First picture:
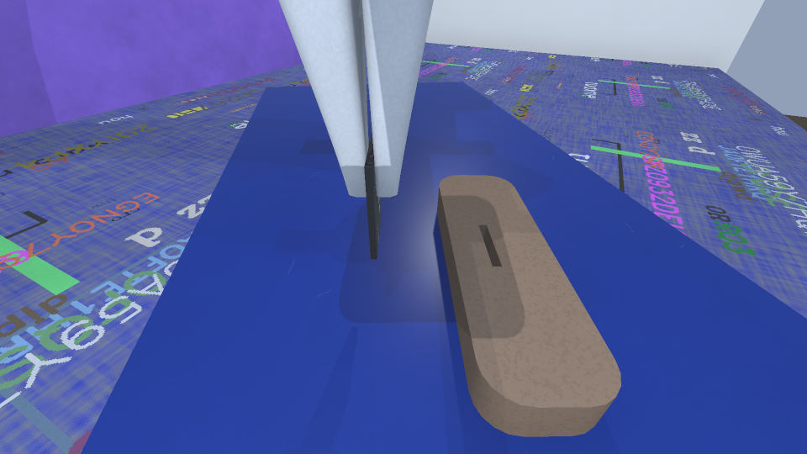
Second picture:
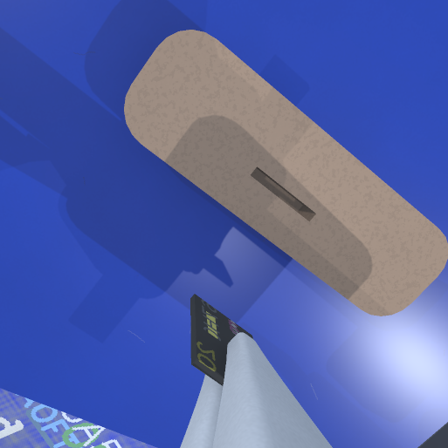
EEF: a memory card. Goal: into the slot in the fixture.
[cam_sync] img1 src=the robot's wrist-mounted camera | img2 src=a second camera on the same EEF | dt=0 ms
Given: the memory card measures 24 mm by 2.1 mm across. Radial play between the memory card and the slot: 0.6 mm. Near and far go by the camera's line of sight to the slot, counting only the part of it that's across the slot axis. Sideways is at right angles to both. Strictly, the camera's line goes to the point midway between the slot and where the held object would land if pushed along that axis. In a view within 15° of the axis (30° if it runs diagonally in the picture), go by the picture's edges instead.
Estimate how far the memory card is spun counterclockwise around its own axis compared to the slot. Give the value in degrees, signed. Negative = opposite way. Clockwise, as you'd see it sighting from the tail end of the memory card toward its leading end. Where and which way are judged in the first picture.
-1.0
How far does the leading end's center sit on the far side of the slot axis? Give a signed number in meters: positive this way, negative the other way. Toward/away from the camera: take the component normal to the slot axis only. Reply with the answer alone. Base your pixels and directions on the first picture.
-0.0135
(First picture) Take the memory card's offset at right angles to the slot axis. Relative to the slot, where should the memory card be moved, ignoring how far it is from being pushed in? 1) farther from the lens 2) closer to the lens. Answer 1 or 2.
1
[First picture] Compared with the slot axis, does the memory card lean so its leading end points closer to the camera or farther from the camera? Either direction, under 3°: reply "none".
none
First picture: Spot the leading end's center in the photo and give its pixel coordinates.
(376, 237)
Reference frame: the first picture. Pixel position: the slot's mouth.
(489, 244)
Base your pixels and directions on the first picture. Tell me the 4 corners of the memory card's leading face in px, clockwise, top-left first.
(375, 218), (381, 218), (377, 259), (370, 259)
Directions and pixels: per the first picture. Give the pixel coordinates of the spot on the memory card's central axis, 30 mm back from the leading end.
(371, 155)
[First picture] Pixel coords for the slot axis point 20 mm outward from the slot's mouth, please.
(498, 198)
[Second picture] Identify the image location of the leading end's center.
(221, 316)
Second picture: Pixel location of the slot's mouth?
(283, 194)
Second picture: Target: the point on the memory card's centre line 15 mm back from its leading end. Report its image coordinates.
(226, 345)
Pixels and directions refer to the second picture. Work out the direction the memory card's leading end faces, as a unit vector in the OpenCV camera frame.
[0.00, -0.24, 0.97]
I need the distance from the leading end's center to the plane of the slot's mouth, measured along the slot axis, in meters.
0.0084 m
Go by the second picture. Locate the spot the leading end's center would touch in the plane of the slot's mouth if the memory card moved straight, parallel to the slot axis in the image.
(218, 303)
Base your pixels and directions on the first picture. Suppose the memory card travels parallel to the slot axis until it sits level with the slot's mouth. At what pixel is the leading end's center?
(377, 256)
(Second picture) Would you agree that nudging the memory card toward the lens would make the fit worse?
No
